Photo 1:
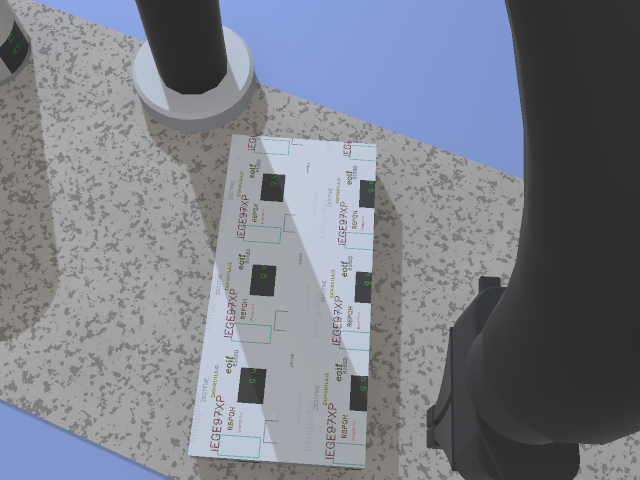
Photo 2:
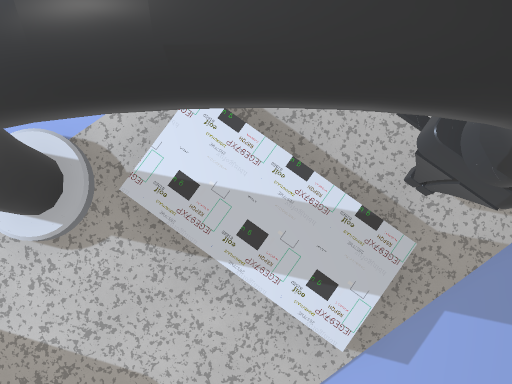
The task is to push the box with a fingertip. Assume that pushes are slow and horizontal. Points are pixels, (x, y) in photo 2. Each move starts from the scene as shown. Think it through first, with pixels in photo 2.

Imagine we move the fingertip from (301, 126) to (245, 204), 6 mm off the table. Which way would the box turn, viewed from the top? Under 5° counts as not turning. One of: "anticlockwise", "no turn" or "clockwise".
Center of mass: (267, 217)
Looking along the push, its line passes 20 mm right of the center of mass.
Pushing on the right turns it counterclockwise.
Answer: anticlockwise

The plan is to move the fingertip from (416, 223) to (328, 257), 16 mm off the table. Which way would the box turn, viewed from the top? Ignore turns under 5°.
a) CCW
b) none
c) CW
Center of mass: (267, 217)
Looking along the push, its line passes 47 mm left of the center of mass.
Pushing on the left turns it clockwise.
Answer: c
